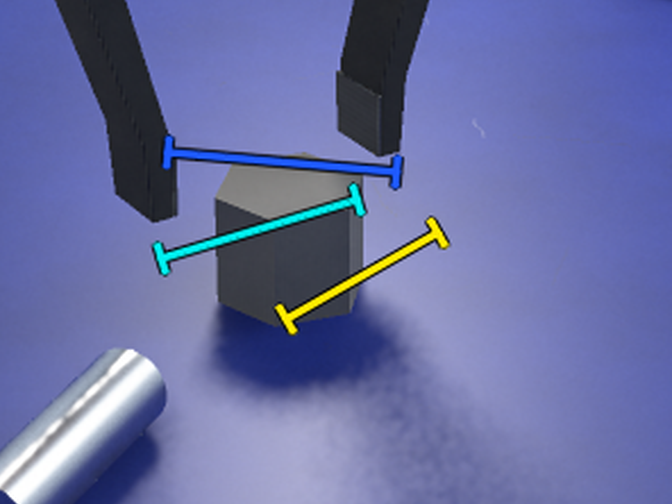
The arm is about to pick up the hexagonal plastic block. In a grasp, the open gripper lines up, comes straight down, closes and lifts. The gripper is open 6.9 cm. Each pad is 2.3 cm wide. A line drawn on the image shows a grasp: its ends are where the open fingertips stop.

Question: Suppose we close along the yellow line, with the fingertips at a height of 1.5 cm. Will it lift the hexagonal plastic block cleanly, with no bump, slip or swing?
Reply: No.
